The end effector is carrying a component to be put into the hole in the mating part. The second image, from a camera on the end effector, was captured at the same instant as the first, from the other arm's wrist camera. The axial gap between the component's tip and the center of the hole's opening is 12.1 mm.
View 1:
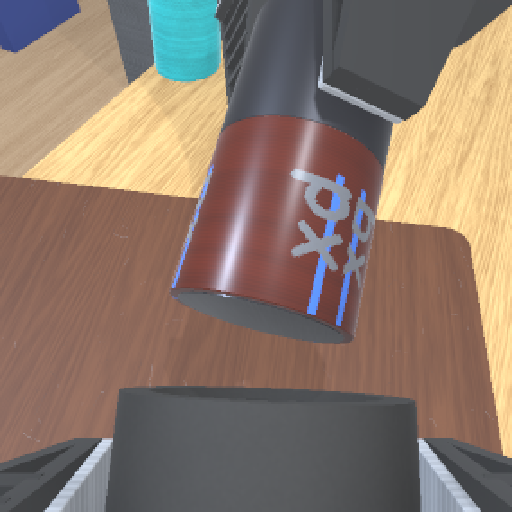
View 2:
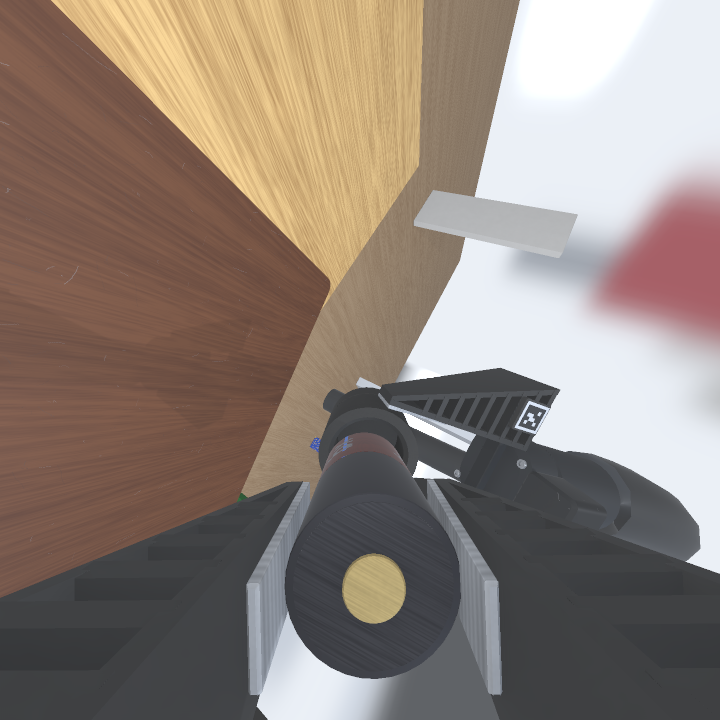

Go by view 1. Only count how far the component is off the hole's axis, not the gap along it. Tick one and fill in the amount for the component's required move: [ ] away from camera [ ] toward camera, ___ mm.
Toward camera, 2 mm
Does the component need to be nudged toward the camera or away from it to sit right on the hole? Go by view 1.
Toward it
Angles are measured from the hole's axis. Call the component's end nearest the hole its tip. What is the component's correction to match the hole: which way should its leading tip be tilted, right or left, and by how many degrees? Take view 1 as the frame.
Right, 12.0 degrees
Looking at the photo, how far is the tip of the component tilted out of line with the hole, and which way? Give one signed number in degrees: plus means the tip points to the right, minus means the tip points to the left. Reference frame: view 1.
-12.0°
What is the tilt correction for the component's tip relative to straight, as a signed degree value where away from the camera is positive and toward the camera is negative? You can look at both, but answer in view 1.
+3.1°
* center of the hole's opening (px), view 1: (266, 393)
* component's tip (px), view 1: (259, 319)
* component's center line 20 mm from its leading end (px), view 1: (285, 217)
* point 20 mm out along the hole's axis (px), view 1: (270, 274)
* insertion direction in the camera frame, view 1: [-0.04, 0.96, -0.27]
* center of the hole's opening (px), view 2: (368, 455)
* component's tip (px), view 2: (364, 471)
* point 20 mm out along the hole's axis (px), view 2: (369, 480)
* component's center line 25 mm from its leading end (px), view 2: (366, 498)
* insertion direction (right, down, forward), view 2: [0.02, -0.15, 0.99]
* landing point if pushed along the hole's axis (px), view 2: (363, 457)
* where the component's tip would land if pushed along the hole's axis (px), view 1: (256, 392)
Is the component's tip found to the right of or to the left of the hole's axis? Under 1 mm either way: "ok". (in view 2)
left
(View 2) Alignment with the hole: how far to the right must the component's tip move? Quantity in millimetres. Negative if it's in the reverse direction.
2
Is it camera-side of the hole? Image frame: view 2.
No.
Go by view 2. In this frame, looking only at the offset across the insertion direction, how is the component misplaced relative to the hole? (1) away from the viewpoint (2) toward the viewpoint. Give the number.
1
